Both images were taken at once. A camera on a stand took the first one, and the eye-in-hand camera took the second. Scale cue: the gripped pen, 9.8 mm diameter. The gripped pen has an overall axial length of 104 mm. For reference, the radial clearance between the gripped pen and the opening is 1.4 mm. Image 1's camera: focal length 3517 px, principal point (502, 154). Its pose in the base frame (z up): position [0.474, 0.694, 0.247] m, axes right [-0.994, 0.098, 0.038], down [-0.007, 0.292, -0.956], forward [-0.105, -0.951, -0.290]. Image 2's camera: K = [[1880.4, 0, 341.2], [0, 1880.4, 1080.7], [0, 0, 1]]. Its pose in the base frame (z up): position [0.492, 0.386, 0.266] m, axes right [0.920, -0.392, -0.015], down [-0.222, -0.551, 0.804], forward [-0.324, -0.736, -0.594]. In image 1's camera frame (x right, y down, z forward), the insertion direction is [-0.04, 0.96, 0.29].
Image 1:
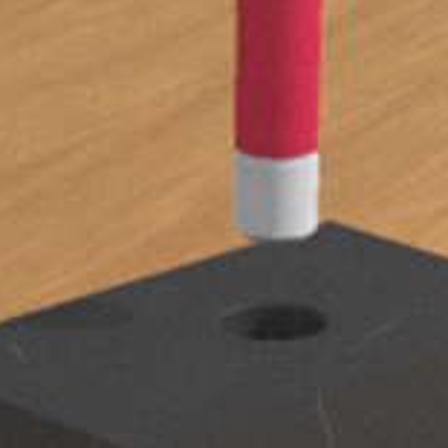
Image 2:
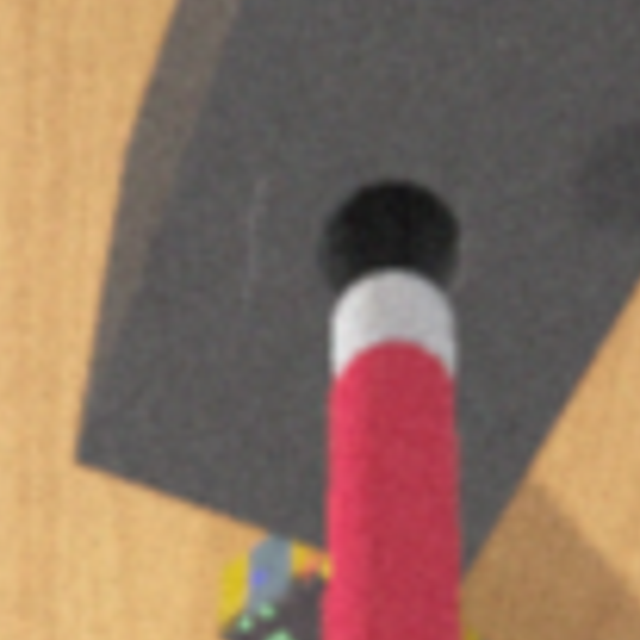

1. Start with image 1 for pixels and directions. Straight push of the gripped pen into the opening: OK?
Yes. It's lined up and straight, so slide it straight in.
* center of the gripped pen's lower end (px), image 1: (274, 232)
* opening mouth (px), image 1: (272, 320)
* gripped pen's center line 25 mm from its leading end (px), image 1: (278, 25)
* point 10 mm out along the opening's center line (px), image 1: (274, 239)
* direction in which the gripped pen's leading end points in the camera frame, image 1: [-0.04, 0.96, 0.29]
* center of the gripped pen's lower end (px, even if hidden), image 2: (393, 321)
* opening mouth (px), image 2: (393, 252)
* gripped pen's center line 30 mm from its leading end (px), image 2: (393, 544)
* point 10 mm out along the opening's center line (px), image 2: (393, 315)
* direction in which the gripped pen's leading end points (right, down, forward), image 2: [0.02, -0.81, 0.59]
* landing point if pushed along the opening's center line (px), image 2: (393, 252)
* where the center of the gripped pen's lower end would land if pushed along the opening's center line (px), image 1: (272, 320)

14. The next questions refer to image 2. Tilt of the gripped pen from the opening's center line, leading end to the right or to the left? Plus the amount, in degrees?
0°

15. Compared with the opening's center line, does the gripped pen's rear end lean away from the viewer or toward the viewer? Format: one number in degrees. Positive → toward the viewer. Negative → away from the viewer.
0

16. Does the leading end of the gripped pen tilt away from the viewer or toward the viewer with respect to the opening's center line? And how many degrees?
0°
